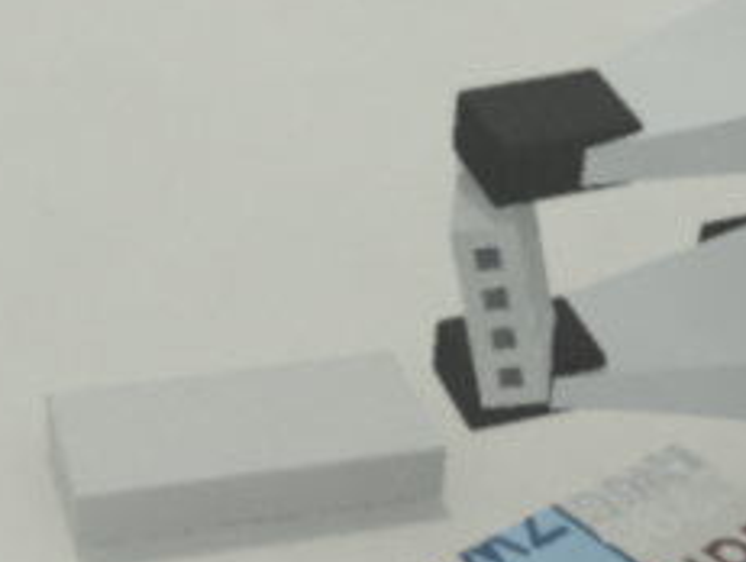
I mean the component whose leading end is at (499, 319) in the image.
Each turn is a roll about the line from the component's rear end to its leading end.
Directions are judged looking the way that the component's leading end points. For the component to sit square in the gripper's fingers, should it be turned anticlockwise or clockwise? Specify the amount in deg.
Anticlockwise, 14°
